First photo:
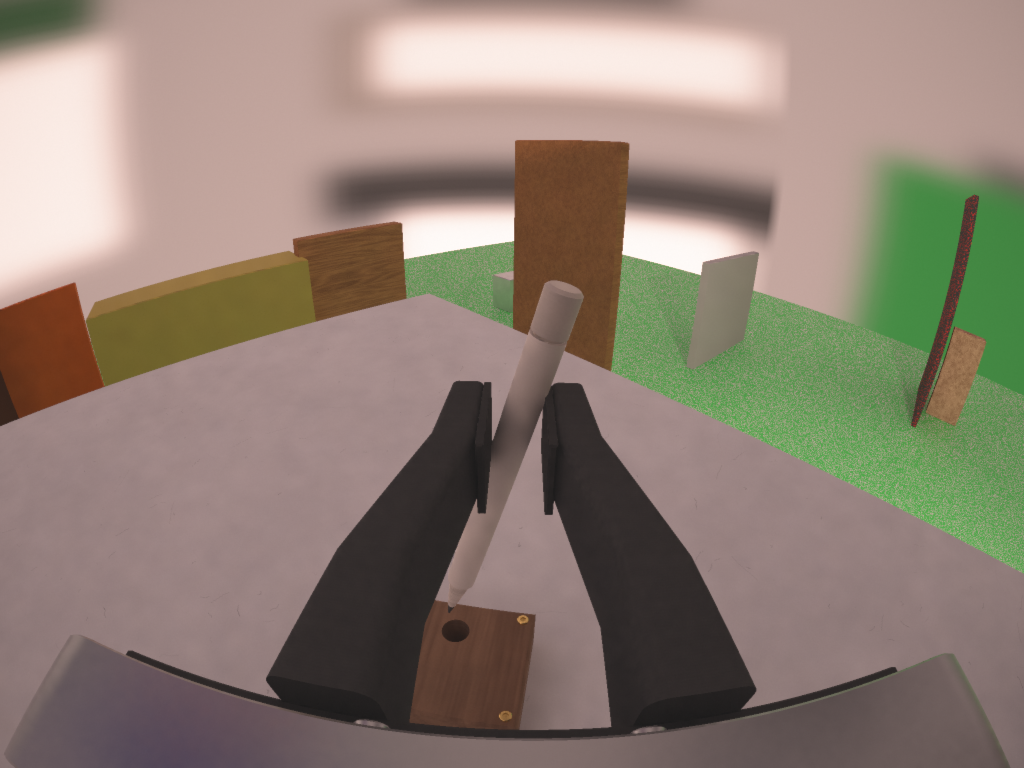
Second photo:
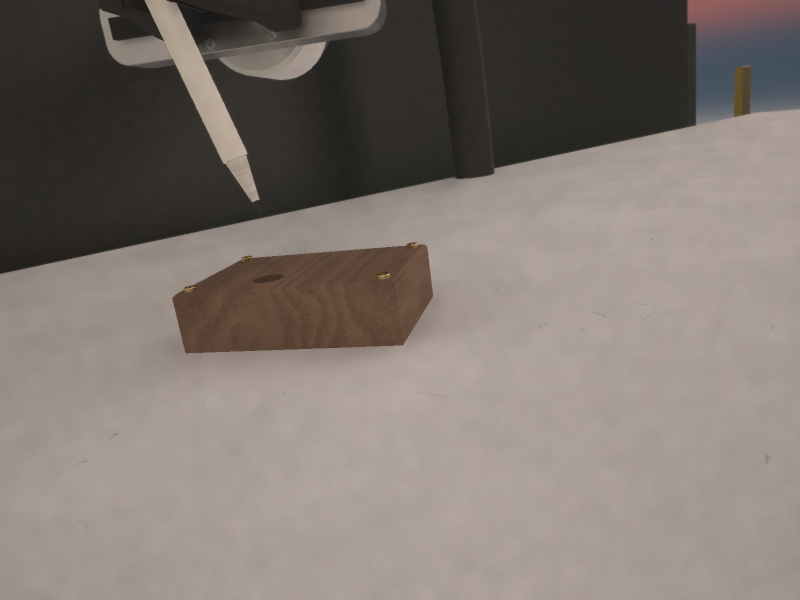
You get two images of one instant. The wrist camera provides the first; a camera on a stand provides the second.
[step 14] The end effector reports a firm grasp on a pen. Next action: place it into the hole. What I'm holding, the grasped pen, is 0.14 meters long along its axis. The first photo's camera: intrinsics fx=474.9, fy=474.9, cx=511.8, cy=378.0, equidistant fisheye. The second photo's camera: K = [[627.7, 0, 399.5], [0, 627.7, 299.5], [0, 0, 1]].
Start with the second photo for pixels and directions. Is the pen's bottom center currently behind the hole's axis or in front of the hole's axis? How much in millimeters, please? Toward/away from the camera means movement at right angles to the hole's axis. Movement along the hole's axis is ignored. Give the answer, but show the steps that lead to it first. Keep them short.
The second photo: bottom at (262, 214), hole at (268, 278)
The first photo: bottom at (448, 611), hole at (455, 630)
Let g be the gap along the axis, d the offset away from the second photo's camera, and s the offset to the right in the second photo
s ≈ 2.5 mm
In the second photo it looks 26.2 mm out along the axis: 0.98 g + 0.22 d = 26.2
In the first photo it looks 8.3 mm out along the axis: 0.54 g - 0.83 d - 0.11 s = 8.3
Solving: g = 25.4 mm, d = 6.2 mm
=> behind, 6.2 mm

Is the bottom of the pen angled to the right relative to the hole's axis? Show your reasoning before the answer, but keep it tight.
Bottom at (262, 214)
50 mm back along its center line: (206, 96)
If it were straight, that would be at (237, 87)
The difference has a component of 33.3 px to the left
At about 2.63 px/mm, that's 33.3 / 2.63 = 12.7 mm
Its upper end leans asin(12.7 / 50) = 15° that way, so its bottom points to the right
=> yes

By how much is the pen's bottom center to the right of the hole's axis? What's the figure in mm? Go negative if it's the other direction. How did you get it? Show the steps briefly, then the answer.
Bottom at (262, 214), hole at (268, 278)
Gap along the axis ≈ 25.5 mm
Pushed straight in, it lands at (273, 274)
Its miss has a component of 6.0 px to the right
Scale that way ≈ 2.44 px/mm
Offset = 6.0 / 2.44 = 2.5 mm
=> 2.5

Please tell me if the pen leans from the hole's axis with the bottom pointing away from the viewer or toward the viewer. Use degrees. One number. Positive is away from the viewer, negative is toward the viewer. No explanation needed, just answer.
-6
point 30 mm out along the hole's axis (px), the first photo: (450, 593)
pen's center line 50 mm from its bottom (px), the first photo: (477, 535)
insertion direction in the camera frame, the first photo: [-0.01, 0.89, 0.46]
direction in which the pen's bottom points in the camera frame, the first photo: [-0.28, 0.85, 0.44]
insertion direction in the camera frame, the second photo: [0.13, 0.95, 0.28]
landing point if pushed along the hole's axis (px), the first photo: (453, 642)
